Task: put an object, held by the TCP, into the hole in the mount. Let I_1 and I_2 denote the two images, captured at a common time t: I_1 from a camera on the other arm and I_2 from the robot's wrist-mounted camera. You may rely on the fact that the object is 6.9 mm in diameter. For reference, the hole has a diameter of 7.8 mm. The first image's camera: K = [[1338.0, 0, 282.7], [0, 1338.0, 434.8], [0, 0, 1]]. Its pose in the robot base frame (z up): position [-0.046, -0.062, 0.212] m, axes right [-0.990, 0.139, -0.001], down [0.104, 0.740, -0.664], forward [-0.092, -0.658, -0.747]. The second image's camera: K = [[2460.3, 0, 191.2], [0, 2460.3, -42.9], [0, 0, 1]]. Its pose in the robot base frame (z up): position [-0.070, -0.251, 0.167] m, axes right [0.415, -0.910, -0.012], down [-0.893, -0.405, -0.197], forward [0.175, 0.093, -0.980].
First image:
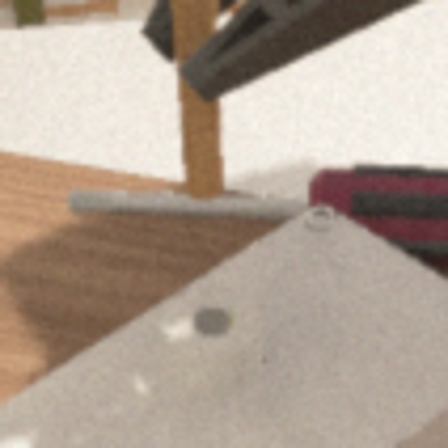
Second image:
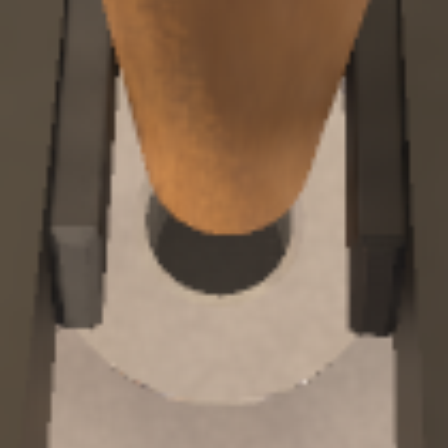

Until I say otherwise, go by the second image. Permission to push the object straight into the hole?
Yes. It's lined up and straight, so guide it straight in.
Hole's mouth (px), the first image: (212, 319)
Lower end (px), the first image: (204, 188)
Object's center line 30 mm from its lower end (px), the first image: (196, 33)
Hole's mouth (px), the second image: (219, 220)
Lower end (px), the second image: (227, 150)
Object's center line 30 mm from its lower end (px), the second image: (232, 28)
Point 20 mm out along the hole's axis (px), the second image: (218, 179)
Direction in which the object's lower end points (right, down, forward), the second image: [0.01, 0.19, 0.98]
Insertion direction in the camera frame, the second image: [0.01, 0.20, 0.98]
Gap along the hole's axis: 31 mm
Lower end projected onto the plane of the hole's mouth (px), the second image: (226, 220)
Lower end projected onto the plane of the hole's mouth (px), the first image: (211, 318)
